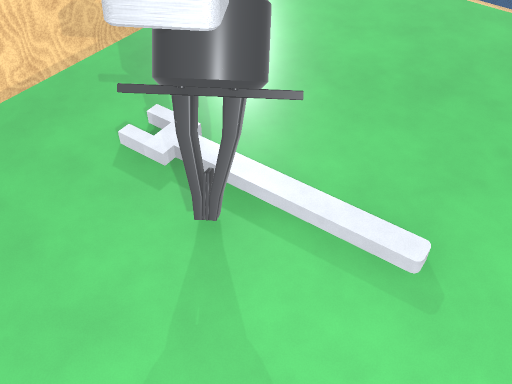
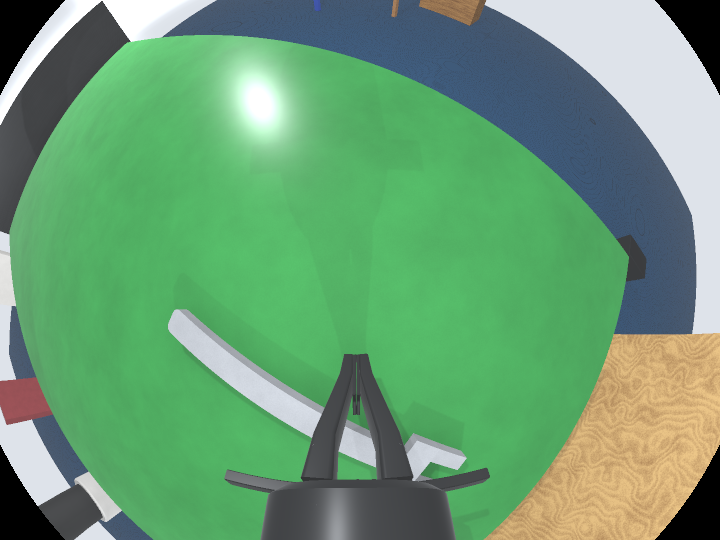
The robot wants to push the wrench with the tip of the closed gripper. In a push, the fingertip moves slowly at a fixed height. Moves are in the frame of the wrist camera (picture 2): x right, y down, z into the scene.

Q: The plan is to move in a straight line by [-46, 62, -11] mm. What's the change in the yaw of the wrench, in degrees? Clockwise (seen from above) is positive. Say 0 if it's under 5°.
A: -20
